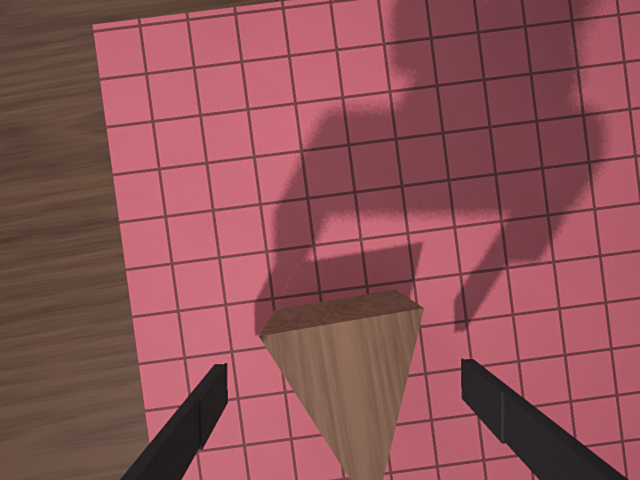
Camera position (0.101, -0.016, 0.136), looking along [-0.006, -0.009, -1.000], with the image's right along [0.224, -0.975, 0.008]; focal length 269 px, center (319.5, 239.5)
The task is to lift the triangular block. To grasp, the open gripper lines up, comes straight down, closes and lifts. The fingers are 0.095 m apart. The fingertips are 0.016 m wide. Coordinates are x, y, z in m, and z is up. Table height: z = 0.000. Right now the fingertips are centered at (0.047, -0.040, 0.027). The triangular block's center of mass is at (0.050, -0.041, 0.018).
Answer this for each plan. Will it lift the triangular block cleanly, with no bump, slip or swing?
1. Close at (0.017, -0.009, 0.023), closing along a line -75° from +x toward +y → No.
